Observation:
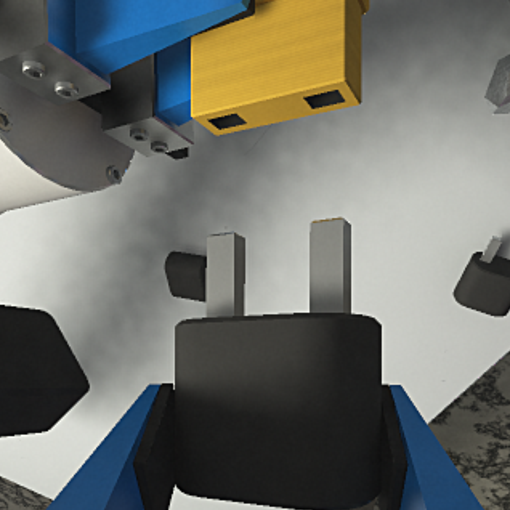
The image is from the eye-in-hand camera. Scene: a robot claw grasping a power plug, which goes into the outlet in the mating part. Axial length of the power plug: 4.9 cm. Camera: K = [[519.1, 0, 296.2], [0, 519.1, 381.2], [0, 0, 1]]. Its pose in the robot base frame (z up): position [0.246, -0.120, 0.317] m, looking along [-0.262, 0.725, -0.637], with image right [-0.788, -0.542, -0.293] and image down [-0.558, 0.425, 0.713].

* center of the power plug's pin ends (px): [275, 228]
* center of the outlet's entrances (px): [273, 111]
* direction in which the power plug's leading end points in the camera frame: [0.00, -1.00, -0.01]
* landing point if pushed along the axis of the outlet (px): [276, 86]
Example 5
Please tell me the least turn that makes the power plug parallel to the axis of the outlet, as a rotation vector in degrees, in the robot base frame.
[0, 0, 0]
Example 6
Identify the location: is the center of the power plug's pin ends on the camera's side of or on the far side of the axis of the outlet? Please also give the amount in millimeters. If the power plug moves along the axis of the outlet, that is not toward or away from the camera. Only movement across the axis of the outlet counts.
camera's side, 9.0 mm
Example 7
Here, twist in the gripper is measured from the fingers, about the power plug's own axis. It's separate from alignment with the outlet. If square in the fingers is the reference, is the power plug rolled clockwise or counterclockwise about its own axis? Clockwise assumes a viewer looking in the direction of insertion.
counterclockwise
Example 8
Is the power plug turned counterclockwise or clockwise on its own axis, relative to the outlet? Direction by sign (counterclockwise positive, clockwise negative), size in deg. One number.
+1
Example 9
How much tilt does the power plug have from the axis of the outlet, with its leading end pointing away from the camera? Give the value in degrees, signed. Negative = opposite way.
0
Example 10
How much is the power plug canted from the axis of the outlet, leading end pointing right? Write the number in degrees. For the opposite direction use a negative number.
0
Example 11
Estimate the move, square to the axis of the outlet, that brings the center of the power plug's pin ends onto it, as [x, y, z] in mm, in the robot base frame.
[-1.6, 6.9, -5.5]
